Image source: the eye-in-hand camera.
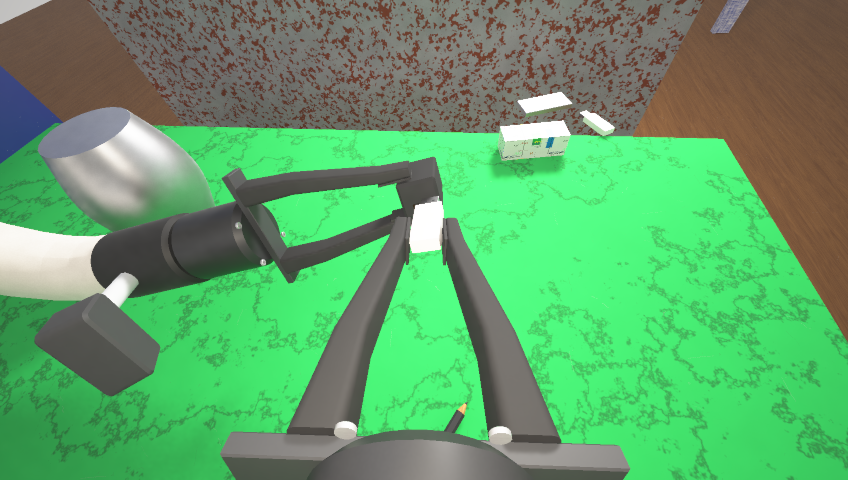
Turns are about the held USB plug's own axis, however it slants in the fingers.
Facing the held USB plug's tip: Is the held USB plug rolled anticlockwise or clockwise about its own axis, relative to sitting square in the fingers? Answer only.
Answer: Clockwise
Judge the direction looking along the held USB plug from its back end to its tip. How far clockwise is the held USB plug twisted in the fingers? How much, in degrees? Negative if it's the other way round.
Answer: -13
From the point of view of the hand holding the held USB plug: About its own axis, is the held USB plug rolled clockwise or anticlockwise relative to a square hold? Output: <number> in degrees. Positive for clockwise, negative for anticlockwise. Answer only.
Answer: -13
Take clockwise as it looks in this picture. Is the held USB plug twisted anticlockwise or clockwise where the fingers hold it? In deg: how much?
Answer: Anticlockwise, 13 deg
